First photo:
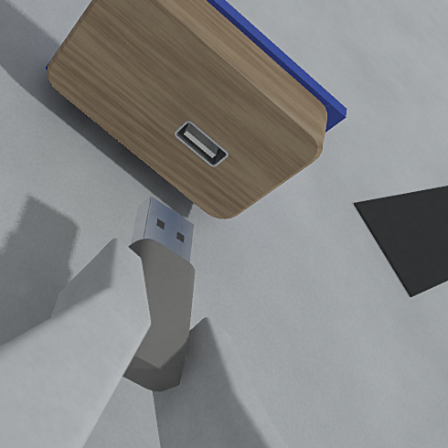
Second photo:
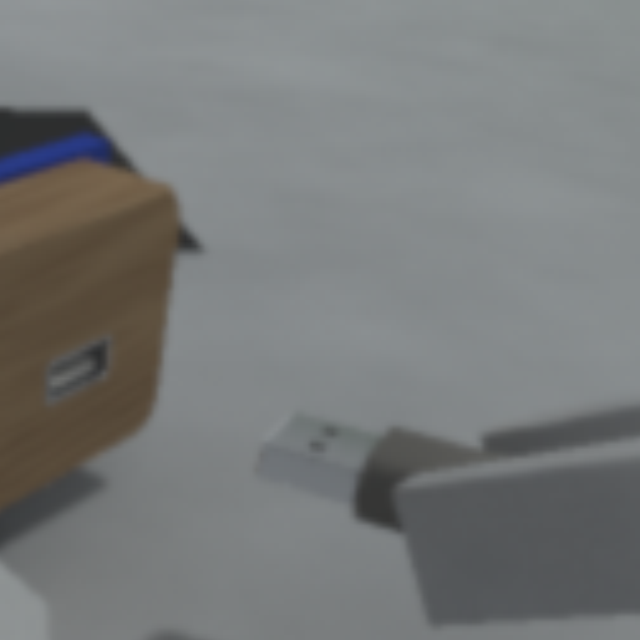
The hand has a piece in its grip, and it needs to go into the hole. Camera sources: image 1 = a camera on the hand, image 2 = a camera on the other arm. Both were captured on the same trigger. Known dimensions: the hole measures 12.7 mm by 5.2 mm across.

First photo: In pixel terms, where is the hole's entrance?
[201, 144]
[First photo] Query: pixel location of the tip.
[166, 214]
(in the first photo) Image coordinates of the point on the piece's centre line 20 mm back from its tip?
[154, 293]
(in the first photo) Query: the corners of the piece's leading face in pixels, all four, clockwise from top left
[137, 205], [151, 194], [194, 224], [180, 233]
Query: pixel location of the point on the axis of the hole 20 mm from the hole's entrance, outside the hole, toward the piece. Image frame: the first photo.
[180, 192]
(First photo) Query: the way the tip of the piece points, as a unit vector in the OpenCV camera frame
[0.19, -0.73, 0.65]
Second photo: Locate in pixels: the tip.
[274, 443]
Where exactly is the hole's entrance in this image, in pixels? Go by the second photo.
[78, 369]
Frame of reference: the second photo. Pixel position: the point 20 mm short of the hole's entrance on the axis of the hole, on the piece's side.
[203, 420]
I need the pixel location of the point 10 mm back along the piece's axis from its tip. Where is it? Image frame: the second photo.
[355, 466]
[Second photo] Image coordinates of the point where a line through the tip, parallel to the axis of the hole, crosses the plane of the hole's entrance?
[71, 362]
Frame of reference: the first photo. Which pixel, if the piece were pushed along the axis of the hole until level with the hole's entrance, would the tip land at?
[200, 136]
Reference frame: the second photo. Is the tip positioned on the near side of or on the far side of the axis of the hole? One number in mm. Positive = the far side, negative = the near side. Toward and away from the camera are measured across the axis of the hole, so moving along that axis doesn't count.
-2.2
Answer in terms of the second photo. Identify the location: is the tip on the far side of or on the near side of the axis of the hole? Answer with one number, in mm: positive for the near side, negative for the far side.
2.2
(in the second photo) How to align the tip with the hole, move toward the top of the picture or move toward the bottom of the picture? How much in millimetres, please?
0.6 mm down
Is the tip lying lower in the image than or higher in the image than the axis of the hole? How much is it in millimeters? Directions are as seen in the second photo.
0.6 mm higher
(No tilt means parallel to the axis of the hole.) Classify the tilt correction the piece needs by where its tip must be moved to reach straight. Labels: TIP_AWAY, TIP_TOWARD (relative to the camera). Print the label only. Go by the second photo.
TIP_AWAY
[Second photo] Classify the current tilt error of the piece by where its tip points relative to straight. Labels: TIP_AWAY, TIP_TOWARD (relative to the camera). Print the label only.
TIP_TOWARD
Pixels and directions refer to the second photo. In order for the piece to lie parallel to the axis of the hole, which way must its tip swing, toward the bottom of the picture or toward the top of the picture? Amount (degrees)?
6° up
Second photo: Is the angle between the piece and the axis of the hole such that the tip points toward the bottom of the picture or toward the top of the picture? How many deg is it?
6° down
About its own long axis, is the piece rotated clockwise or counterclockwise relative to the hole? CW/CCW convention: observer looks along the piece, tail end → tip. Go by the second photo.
clockwise
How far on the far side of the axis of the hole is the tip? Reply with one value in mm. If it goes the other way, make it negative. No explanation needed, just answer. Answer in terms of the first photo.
-2.1
